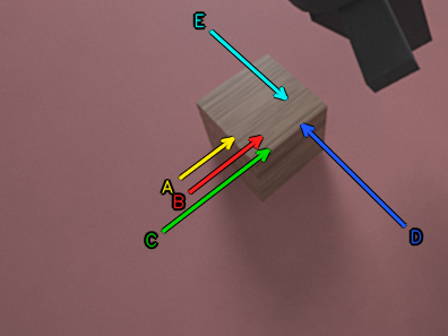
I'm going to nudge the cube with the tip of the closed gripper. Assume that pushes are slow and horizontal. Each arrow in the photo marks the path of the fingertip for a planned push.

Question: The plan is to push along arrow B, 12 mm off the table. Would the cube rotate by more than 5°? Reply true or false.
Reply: false
